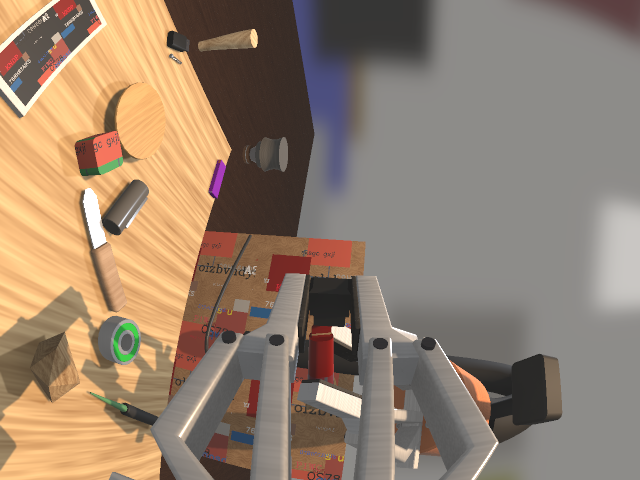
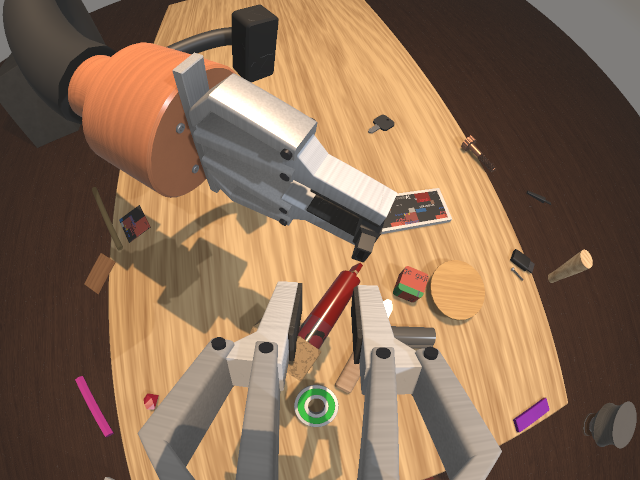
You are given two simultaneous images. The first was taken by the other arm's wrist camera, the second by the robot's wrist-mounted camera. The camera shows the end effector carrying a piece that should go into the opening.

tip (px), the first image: (321, 324)
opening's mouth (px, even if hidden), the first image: (329, 321)
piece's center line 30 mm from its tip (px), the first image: (320, 371)
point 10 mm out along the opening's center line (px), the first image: (329, 334)
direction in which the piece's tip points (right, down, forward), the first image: [0.01, -0.95, -0.33]
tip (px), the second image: (357, 265)
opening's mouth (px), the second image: (360, 256)
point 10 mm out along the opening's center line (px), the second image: (354, 277)
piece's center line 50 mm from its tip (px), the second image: (291, 362)
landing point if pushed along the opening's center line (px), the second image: (359, 259)
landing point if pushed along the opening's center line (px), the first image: (321, 320)
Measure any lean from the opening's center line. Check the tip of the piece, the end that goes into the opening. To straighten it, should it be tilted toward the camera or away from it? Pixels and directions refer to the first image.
Toward the camera
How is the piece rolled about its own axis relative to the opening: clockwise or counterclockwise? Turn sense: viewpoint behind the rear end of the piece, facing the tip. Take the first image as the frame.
clockwise
